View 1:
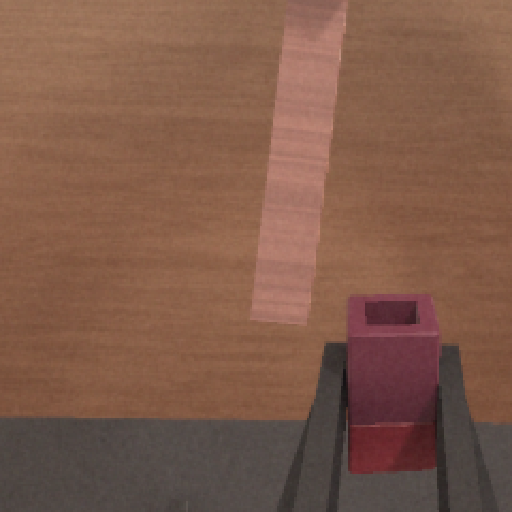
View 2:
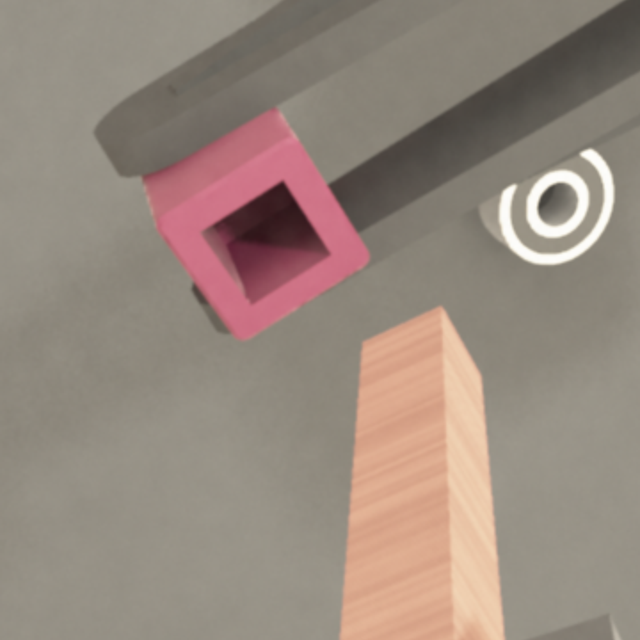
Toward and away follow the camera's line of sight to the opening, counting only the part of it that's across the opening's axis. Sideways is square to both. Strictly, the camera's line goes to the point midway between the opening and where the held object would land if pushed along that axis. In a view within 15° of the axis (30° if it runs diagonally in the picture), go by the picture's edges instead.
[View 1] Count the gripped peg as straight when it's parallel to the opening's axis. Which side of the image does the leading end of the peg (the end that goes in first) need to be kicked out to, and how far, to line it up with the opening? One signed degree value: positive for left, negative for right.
-8°

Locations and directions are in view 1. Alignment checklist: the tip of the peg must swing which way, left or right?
right

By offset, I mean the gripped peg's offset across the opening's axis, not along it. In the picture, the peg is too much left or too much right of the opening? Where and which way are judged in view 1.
Too much left

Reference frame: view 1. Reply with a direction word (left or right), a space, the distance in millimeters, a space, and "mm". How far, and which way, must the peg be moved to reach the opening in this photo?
right 16 mm

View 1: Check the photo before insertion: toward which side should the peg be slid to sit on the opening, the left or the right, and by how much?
The right, 16 mm

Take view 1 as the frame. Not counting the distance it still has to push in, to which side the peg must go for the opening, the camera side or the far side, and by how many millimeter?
To the far side, 6 mm.

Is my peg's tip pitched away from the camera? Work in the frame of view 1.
No.
